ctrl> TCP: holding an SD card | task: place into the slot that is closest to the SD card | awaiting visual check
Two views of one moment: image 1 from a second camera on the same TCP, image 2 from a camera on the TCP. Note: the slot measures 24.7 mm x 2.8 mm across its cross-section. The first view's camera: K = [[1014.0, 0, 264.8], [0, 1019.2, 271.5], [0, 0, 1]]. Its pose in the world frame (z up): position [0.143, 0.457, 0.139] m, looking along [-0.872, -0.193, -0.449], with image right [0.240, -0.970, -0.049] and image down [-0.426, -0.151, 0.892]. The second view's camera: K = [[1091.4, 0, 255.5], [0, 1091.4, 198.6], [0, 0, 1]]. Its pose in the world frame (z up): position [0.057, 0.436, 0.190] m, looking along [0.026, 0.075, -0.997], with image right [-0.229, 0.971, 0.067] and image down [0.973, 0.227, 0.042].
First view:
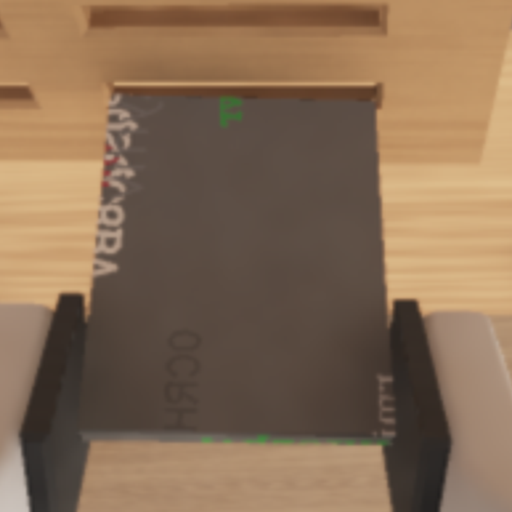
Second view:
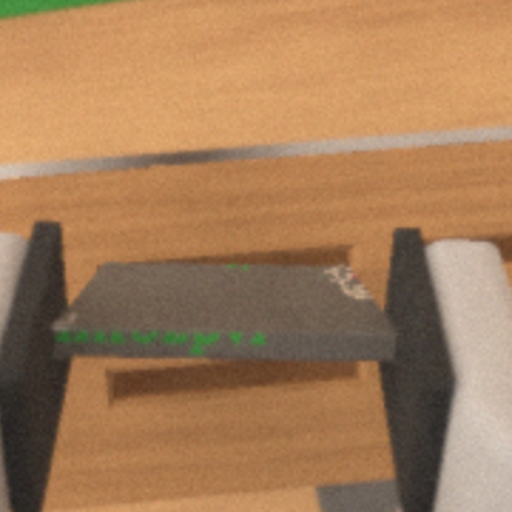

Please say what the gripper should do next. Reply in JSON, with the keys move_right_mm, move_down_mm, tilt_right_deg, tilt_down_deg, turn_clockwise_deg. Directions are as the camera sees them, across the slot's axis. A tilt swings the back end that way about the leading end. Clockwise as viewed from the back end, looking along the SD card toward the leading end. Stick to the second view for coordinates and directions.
{"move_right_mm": 0.3, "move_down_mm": 0.1, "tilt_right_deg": 3, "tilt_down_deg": -2, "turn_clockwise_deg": -5}
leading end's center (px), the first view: (243, 103)
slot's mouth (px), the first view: (240, 96)
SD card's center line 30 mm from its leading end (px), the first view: (237, 414)
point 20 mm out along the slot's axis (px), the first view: (226, 294)
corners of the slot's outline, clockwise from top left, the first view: (105, 87), (376, 87), (375, 105), (111, 105)
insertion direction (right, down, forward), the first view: [0.05, -0.89, 0.45]
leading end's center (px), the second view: (227, 274)
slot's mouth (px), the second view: (229, 274)
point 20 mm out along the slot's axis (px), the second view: (240, 301)
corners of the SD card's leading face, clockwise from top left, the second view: (105, 261), (349, 266), (348, 287), (104, 283)
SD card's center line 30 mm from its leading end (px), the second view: (226, 338)
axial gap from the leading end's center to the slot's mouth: 1 mm
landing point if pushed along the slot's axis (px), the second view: (226, 273)
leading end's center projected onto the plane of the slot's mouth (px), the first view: (243, 96)
